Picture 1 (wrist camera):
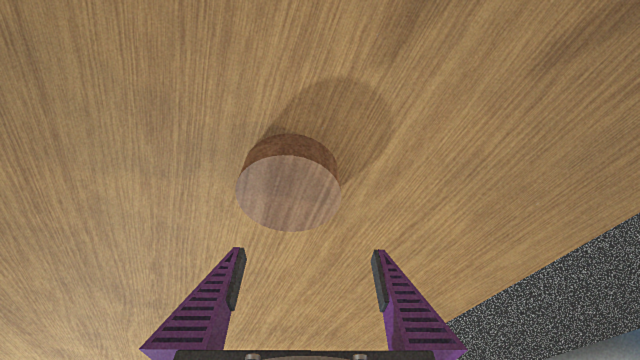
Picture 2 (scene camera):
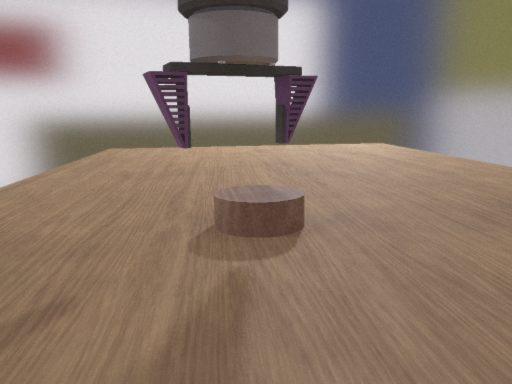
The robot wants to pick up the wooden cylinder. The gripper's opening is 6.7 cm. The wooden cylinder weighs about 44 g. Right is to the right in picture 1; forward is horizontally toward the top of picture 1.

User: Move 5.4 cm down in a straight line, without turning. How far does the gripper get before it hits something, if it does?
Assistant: About 3.4 cm
